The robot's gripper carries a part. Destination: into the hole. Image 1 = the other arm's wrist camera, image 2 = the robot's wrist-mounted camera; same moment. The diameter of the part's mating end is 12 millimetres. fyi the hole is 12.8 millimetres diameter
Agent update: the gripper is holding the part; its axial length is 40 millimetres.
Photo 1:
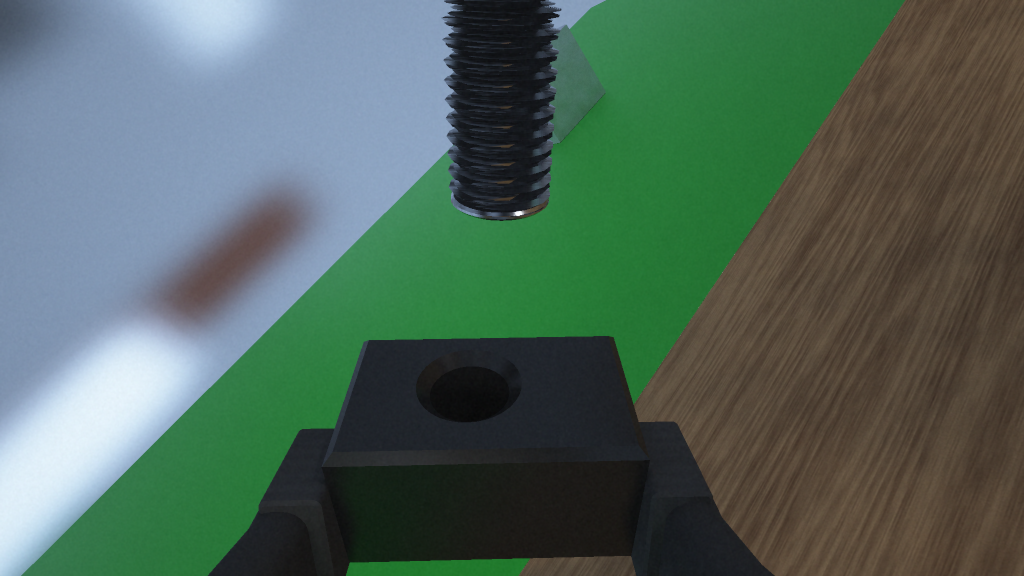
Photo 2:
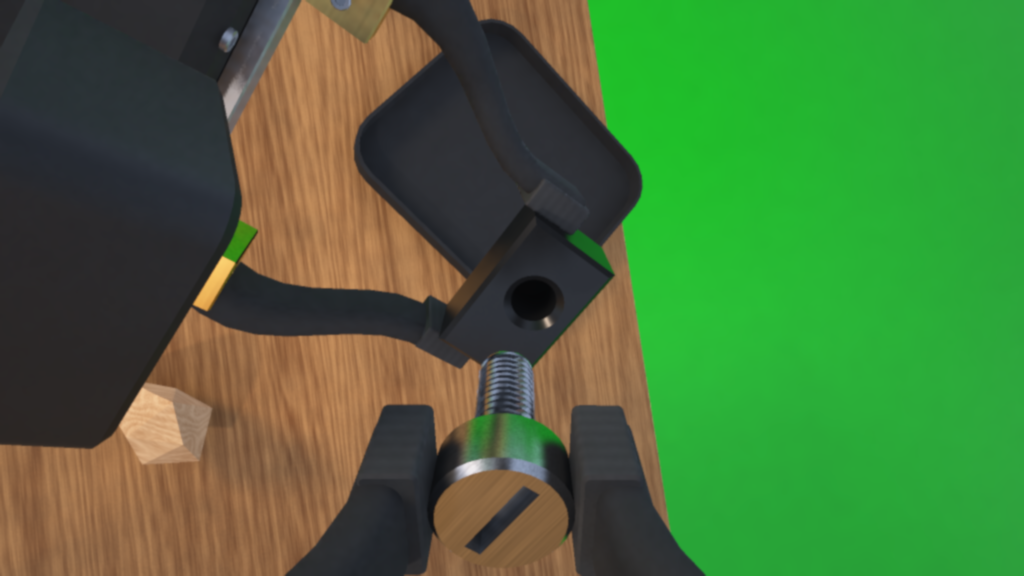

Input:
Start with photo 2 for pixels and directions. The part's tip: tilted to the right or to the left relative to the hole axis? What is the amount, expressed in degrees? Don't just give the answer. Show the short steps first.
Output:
Tip at (506, 372)
30 mm back along its center line: (502, 471)
If it were straight, that would be at (505, 468)
The difference has a component of 2.6 px to the left
At about 5.92 px/mm, that's 2.6 / 5.92 = 0.4 mm
Its tail end leans asin(0.4 / 30) = 1° that way, so its tip points to the right
Final answer: right, 1°
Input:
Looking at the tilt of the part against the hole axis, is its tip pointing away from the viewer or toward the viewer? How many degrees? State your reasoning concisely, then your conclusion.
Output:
If it were straight, the part would be seen about 32° from end-on
It's seen about 33° from end-on
Its tail end leans 33 - 32 = 1° away from the viewer, so its tip points toward the viewer
Final answer: toward, 1°
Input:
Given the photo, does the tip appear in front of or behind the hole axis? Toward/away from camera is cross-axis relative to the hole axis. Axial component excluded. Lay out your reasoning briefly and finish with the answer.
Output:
Photo 2: tip at (506, 372), hole at (533, 303)
Photo 1: tip at (500, 200), hole at (469, 383)
Let g be the gap along the axis, d the offset away from photo 2's camera, and s the offset to the right in photo 2
s ≈ -7.4 mm
In photo 2 it looks 14.5 mm out along the axis: 0.42 g + 0.9 d + 0.05 s = 14.5
In photo 1 it looks 20.8 mm out along the axis: 0.74 g + 0.38 d + 0.55 s = 20.8
Solving: g = 33.0 mm, d = 1.1 mm
Final answer: behind
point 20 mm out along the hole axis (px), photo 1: (462, 275)
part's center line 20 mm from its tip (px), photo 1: (501, 11)
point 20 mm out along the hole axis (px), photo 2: (537, 338)
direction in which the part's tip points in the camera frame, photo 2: [0.01, -0.42, 0.91]
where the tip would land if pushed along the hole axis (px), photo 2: (507, 307)
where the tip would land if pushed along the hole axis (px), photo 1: (503, 405)
